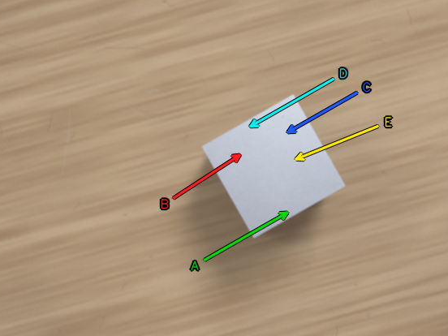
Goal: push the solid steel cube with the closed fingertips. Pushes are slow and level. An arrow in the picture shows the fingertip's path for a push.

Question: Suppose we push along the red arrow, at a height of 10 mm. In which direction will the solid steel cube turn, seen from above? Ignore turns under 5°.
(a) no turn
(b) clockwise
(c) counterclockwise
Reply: b
